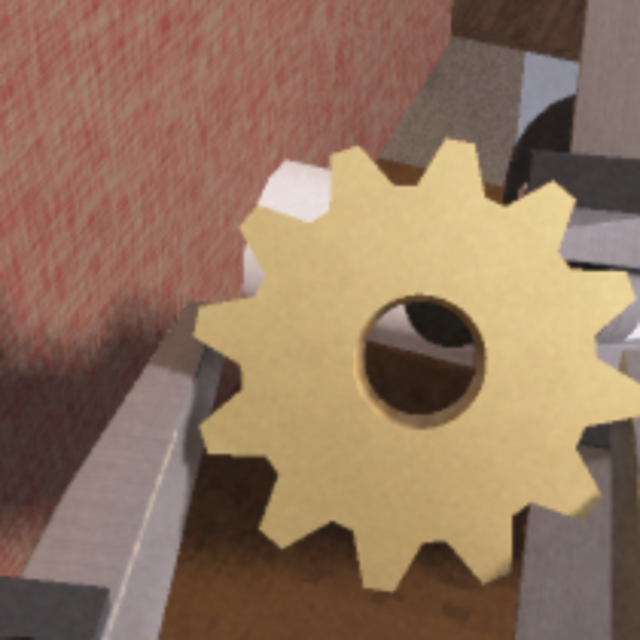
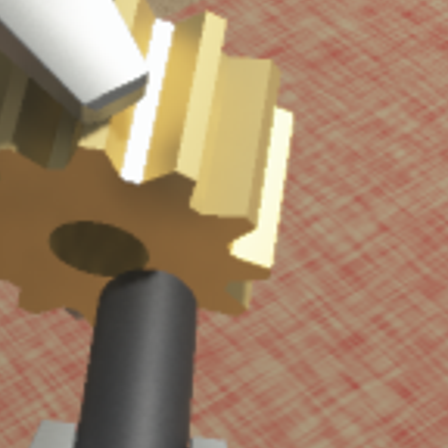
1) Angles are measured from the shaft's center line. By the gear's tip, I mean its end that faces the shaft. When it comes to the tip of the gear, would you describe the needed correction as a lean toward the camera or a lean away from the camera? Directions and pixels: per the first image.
Toward
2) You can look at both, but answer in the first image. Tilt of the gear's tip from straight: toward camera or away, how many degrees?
Away, 22°
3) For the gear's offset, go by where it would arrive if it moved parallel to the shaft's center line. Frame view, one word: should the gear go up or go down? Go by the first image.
up
